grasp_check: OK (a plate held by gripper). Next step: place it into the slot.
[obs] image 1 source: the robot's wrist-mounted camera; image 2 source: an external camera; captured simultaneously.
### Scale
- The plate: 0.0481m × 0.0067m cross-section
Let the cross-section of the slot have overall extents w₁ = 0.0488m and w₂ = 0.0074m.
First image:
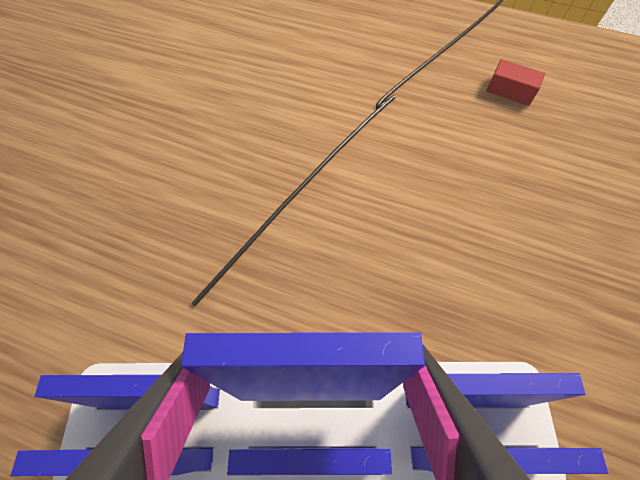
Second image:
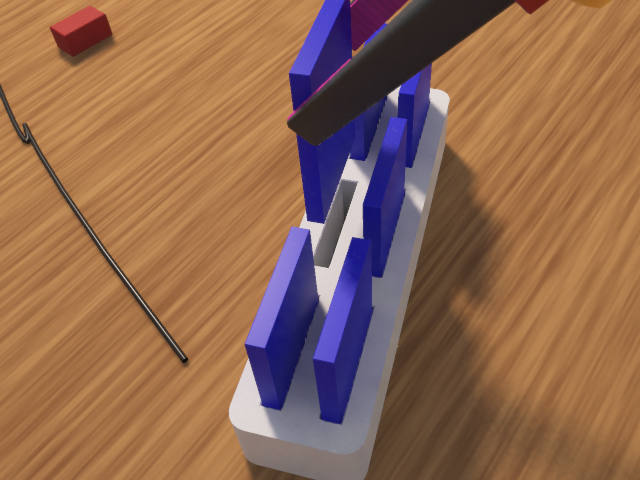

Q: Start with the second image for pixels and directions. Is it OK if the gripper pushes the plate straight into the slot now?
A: Yes. It's lined up and straight, so guide it straight in.
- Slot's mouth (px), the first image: (312, 398)
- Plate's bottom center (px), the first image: (310, 390)
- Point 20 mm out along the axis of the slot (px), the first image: (311, 392)
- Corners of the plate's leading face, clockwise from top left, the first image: (242, 380), (378, 380), (379, 400), (240, 401)
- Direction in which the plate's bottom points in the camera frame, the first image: [0.00, 0.46, 0.89]
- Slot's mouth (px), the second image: (335, 221)
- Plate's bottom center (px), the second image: (332, 177)
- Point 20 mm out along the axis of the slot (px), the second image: (333, 188)
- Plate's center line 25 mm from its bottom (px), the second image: (328, 129)
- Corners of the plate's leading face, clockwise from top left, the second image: (339, 136), (355, 138), (324, 224), (307, 221)
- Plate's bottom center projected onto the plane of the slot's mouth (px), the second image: (335, 221)
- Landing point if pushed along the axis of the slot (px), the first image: (311, 398)
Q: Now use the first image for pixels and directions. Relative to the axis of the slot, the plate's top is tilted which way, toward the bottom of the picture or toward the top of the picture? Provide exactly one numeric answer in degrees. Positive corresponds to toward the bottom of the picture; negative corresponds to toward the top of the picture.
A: 0
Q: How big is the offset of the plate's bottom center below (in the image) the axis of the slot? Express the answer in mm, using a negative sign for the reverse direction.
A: 0
